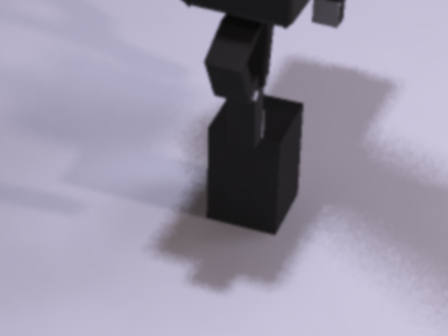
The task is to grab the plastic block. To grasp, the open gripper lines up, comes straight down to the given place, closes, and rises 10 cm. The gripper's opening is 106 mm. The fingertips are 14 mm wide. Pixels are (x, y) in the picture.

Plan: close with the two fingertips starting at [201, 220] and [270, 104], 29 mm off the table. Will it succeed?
Yes.
